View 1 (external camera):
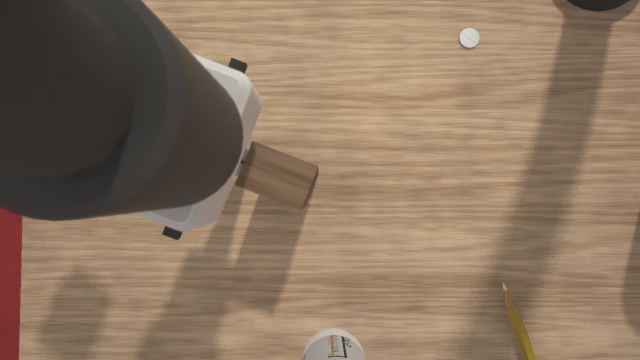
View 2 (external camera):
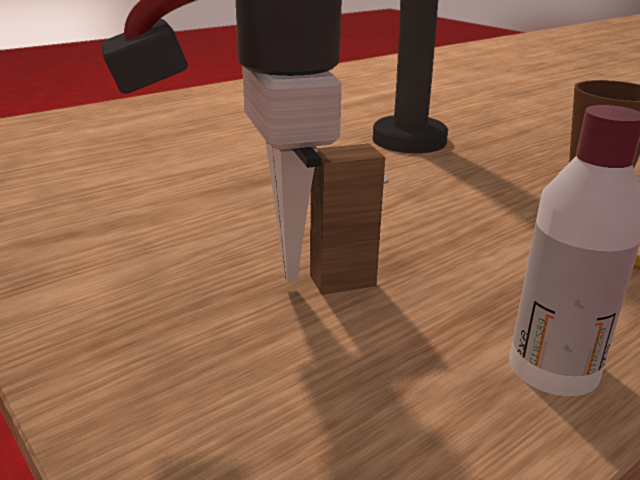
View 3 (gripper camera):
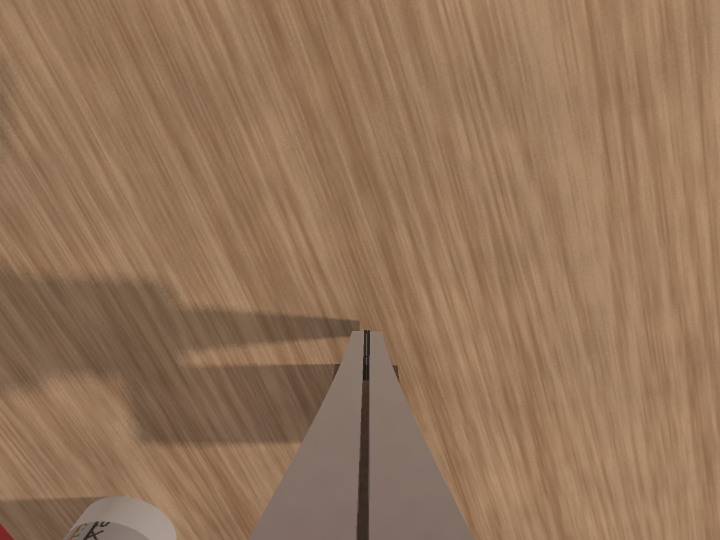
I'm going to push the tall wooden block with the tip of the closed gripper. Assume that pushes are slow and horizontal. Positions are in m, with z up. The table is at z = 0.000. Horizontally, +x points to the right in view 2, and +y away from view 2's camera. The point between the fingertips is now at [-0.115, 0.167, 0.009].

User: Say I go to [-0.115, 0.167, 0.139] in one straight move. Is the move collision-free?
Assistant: Yes.
